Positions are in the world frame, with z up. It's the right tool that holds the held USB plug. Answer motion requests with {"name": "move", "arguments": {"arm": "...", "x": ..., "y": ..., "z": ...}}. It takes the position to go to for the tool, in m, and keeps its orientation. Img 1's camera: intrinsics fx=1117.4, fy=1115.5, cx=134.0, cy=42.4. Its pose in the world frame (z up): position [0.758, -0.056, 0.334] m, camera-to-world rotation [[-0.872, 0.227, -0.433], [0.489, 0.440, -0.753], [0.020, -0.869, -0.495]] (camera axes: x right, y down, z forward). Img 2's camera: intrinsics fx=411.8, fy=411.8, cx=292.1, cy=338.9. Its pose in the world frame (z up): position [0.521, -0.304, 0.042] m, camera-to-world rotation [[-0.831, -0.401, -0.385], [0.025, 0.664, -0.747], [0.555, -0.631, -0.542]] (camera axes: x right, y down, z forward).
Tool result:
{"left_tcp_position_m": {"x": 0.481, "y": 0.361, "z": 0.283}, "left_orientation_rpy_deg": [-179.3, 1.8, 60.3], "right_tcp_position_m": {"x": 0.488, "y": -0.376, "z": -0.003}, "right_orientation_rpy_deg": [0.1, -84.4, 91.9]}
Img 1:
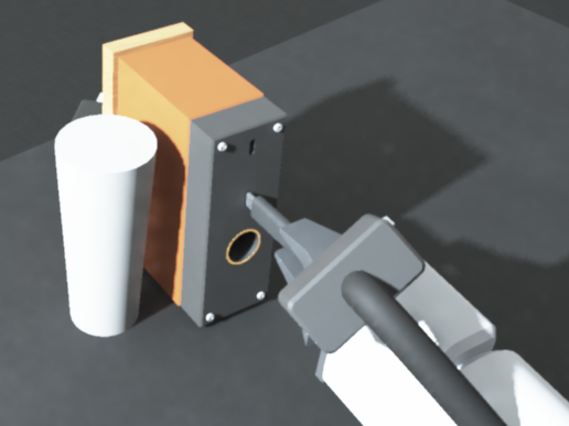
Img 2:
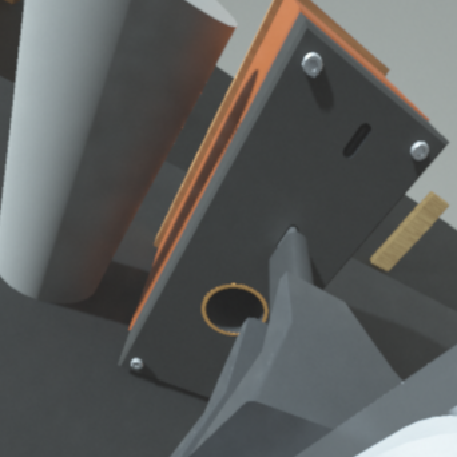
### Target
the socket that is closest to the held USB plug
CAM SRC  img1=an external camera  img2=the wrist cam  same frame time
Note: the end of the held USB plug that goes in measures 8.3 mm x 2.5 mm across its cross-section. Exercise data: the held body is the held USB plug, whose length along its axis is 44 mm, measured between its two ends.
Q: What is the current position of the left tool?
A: {"x": 0.481, "y": 0.361, "z": 0.283}
